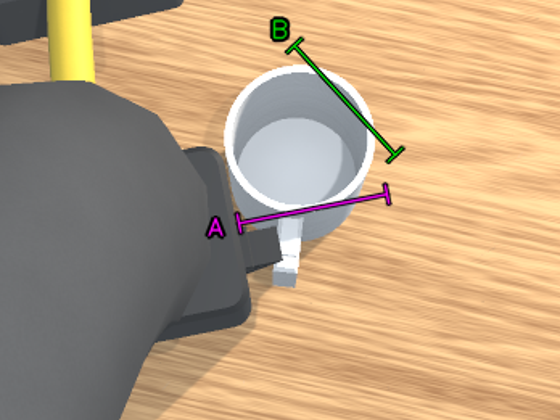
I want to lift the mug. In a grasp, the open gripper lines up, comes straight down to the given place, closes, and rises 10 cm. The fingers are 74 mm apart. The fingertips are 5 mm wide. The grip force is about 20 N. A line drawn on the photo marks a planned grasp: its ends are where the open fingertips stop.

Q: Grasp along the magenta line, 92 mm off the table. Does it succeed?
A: No.
